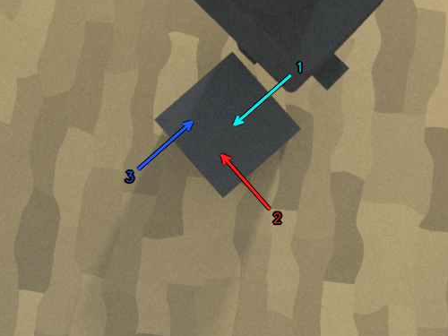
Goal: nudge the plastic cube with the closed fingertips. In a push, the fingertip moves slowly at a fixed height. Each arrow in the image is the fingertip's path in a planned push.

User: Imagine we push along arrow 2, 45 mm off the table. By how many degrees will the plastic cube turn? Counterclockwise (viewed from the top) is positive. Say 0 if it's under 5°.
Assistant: -11
